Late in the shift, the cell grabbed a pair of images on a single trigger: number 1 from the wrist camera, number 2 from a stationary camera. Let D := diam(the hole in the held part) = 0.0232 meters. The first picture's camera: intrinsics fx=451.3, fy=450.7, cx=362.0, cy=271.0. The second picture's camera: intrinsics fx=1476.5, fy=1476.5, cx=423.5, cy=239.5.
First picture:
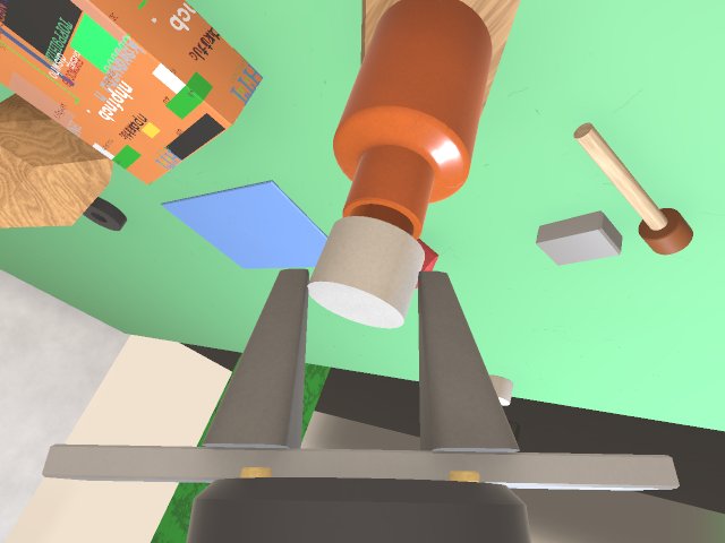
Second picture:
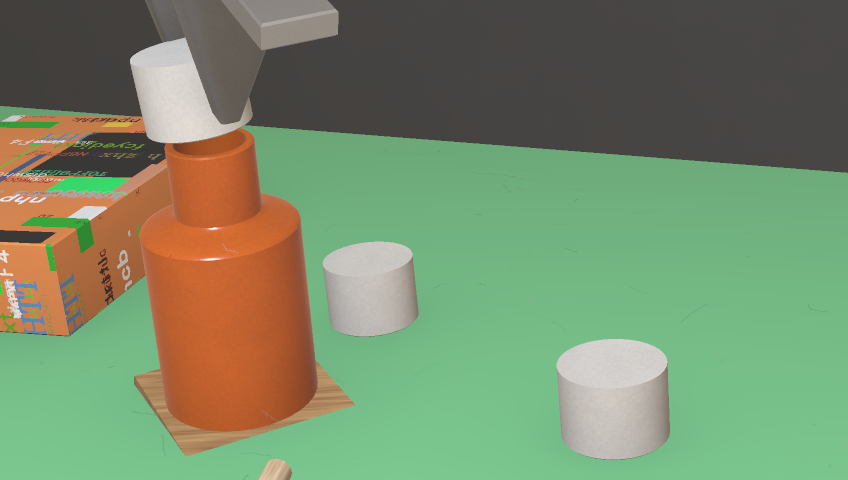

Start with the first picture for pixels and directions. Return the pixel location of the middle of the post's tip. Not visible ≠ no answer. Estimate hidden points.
(381, 224)
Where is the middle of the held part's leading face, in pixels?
(378, 243)
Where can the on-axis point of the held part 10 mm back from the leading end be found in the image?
(366, 275)
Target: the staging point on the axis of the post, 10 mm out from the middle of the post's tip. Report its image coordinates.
(372, 255)
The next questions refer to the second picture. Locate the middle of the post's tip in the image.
(209, 141)
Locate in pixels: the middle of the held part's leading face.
(200, 125)
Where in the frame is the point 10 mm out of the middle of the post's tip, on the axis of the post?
(204, 103)
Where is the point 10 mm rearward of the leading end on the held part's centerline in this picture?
(191, 86)
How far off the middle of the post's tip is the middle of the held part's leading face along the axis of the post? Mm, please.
4.9 mm
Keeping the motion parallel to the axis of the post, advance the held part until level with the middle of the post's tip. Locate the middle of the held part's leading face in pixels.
(202, 143)
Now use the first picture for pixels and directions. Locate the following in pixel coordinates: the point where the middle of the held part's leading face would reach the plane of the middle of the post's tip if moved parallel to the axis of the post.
(382, 228)
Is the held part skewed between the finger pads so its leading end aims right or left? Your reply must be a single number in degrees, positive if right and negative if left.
18
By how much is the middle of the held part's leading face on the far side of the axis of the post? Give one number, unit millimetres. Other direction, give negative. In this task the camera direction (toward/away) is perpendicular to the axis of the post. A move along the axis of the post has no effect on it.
1.9
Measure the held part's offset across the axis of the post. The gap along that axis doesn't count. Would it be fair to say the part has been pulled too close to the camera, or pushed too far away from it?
pushed
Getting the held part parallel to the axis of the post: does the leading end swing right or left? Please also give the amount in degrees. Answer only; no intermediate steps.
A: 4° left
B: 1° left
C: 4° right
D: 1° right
A
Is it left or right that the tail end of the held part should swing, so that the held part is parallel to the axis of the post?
right
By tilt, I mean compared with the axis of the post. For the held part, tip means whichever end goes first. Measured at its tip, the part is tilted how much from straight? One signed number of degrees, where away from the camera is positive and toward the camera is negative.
-4°
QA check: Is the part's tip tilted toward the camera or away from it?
The tip is tilted 4° toward the camera.
